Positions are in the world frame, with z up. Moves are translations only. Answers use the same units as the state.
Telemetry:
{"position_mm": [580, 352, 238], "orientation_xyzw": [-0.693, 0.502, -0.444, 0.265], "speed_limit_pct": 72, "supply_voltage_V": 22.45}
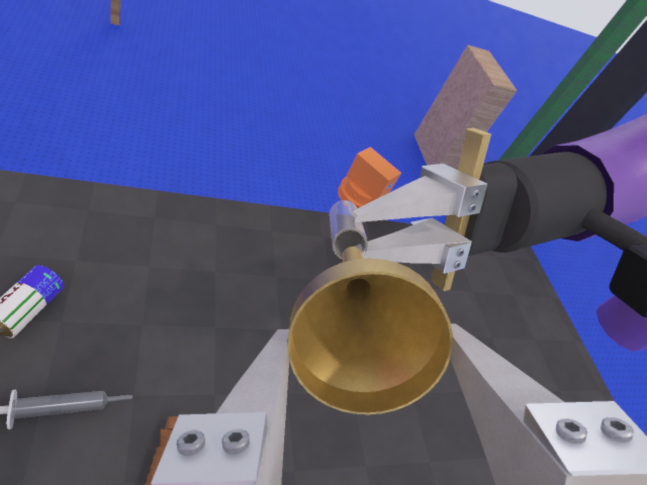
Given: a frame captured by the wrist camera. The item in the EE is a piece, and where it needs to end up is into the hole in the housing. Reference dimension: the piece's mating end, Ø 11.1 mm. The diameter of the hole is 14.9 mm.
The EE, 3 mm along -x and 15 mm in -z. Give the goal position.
[577, 352, 223]

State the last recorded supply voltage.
22.45 V
